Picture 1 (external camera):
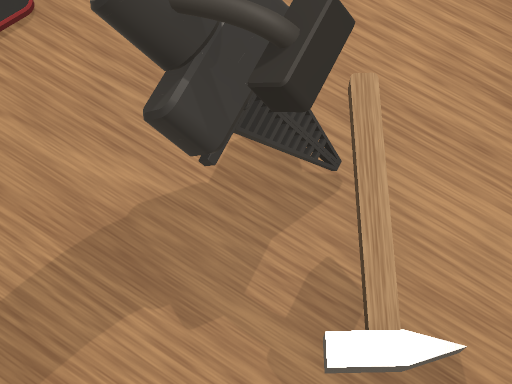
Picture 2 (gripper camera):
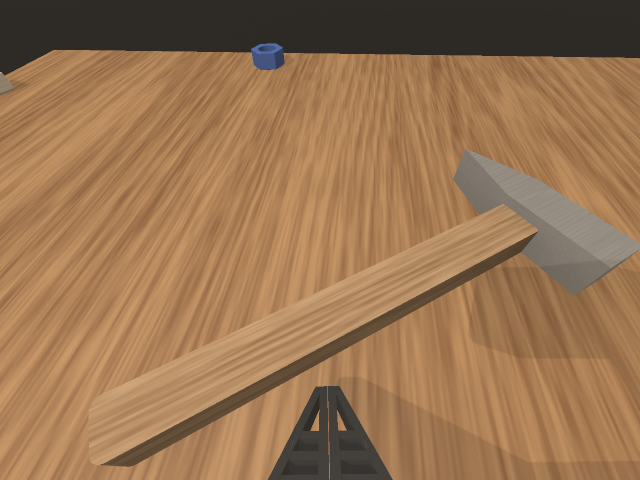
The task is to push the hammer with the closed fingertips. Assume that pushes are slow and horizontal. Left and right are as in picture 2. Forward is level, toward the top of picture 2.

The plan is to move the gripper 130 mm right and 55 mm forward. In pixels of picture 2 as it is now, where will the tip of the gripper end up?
[634, 246]

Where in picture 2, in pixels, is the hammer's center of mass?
[516, 229]

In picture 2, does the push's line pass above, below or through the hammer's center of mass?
Below it

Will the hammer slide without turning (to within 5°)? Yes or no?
No

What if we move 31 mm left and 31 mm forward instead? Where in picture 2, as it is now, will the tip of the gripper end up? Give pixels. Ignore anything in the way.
[243, 303]
